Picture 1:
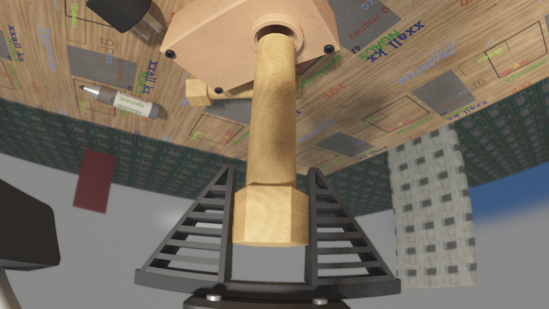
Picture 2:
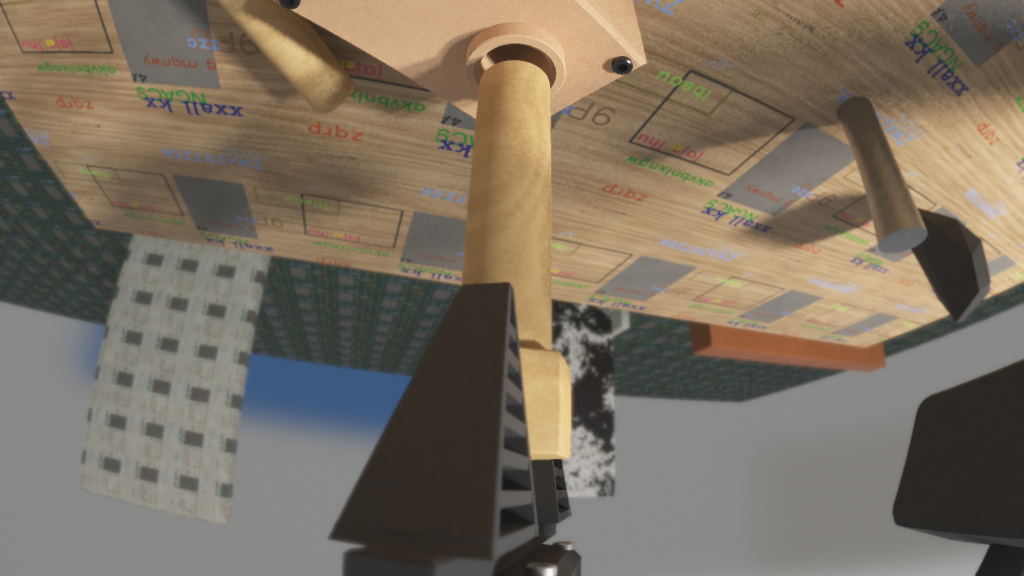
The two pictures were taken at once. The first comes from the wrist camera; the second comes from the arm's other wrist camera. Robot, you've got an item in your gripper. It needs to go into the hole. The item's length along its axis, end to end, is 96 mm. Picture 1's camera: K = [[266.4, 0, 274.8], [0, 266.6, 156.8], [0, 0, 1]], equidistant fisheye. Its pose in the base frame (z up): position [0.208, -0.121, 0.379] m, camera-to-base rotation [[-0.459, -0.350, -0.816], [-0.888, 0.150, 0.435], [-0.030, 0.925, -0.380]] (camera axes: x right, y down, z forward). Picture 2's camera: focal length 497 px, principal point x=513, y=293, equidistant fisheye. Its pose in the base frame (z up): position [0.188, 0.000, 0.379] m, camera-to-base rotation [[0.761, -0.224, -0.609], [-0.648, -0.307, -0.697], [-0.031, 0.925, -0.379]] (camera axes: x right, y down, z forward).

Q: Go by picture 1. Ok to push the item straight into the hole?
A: Yes. It's lined up and straight, so guide it straight in.
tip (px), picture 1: x=276, y=46
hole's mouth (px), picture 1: x=276, y=40
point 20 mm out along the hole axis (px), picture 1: x=274, y=68
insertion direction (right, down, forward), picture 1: [0.03, -0.92, 0.38]
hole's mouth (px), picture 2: x=514, y=74
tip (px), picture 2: x=514, y=85
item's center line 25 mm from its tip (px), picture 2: x=511, y=155
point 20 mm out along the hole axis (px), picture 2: x=512, y=125
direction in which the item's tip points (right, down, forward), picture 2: [0.03, -0.93, 0.38]
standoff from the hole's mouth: 5 mm
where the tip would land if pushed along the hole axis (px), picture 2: x=515, y=74
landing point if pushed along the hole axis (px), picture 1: x=276, y=40
